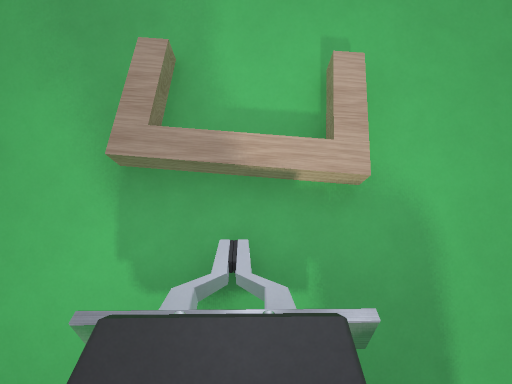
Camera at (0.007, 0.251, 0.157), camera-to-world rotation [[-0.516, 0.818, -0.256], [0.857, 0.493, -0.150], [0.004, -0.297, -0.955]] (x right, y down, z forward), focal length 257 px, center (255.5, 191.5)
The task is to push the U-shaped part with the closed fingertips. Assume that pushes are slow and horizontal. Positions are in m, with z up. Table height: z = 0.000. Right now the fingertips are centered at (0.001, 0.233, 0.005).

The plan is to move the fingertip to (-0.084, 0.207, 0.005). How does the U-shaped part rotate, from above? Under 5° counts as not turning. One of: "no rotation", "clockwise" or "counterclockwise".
counterclockwise
